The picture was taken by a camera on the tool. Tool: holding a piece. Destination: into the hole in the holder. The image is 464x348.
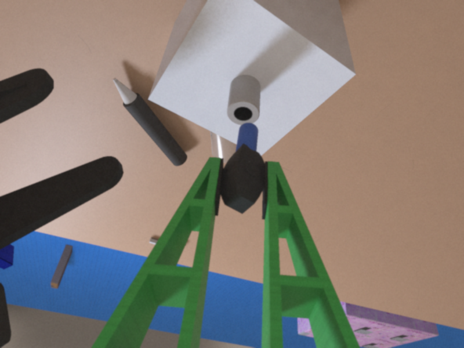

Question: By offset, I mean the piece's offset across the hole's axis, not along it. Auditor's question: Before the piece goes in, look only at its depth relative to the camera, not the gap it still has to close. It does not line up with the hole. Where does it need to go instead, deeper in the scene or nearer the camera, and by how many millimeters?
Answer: Deeper in the scene, 1.7 mm
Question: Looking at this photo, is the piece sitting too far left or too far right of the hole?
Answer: It's sitting too far right.
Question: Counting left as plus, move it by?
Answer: 2.9 mm
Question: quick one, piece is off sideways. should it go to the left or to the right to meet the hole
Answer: to the left
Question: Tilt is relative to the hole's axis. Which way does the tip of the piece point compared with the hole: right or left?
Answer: Right
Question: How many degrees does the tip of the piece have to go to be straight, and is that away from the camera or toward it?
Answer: 8°, toward the camera
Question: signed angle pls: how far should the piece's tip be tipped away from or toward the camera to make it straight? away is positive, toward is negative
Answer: -8°
